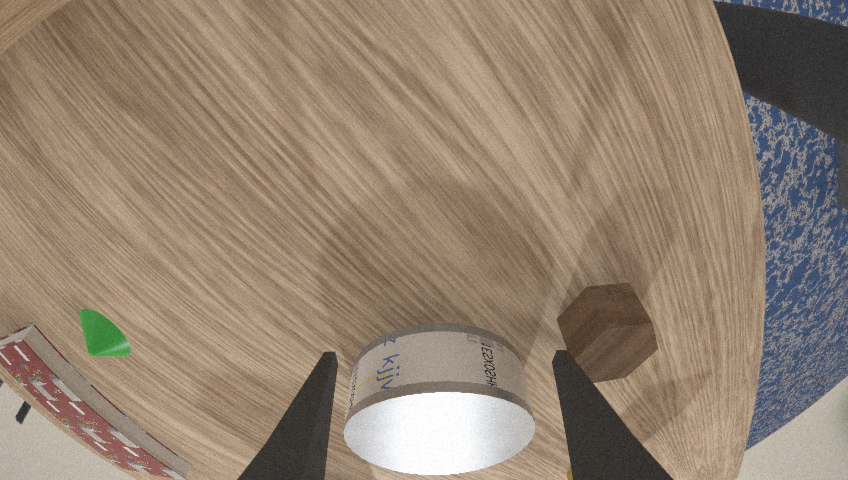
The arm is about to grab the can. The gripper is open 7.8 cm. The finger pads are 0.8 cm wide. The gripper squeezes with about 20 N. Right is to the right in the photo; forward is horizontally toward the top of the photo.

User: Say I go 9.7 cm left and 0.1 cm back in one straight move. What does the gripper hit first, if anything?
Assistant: Nothing
